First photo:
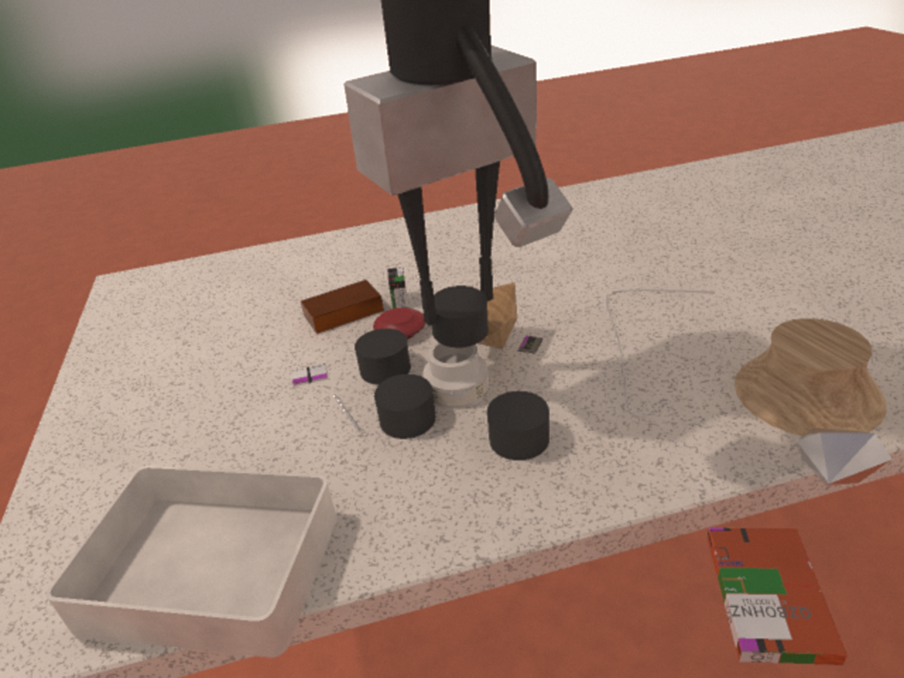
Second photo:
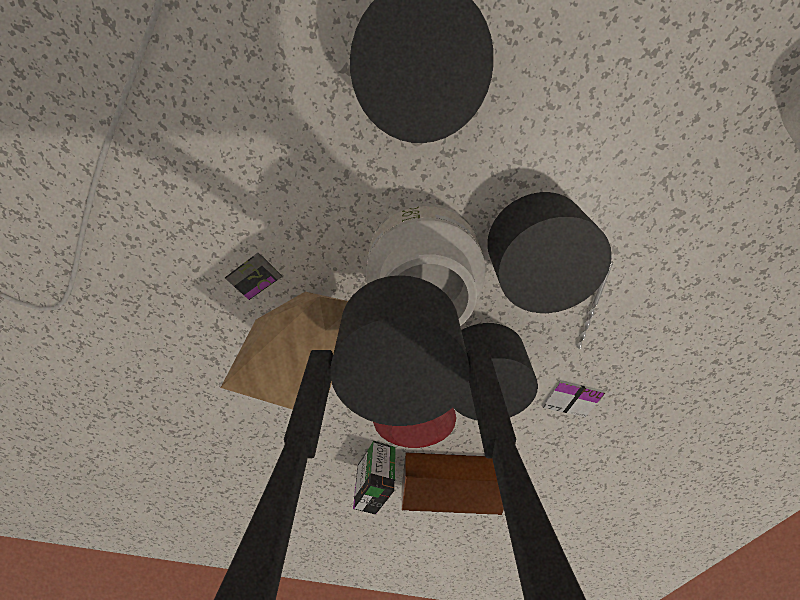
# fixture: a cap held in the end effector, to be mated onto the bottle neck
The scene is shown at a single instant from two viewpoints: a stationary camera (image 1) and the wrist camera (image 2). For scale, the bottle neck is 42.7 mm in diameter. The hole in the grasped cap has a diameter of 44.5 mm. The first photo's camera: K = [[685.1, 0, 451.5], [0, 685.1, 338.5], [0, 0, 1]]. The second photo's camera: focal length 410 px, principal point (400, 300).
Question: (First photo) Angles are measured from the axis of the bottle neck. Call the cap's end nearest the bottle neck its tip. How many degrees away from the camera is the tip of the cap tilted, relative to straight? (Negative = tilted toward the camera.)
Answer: 3°
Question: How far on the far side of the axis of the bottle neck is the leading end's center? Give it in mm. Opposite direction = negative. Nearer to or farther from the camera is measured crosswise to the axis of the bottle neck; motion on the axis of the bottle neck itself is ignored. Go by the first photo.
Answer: 9.7
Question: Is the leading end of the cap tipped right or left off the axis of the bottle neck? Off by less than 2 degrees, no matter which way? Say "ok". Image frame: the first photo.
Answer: ok
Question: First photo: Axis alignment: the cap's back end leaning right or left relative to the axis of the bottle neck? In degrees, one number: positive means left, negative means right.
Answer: -1
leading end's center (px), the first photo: (460, 330)
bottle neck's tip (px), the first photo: (453, 351)
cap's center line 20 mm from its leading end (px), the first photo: (458, 311)
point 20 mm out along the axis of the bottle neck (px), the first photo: (450, 331)
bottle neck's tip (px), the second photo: (427, 299)
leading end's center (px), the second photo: (400, 327)
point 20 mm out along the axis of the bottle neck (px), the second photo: (429, 328)
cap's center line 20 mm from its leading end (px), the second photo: (400, 358)
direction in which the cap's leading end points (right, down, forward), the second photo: [0.00, -0.50, 0.87]
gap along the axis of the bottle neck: 13.6 mm
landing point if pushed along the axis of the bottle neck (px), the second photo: (400, 308)
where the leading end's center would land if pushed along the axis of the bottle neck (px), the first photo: (461, 343)
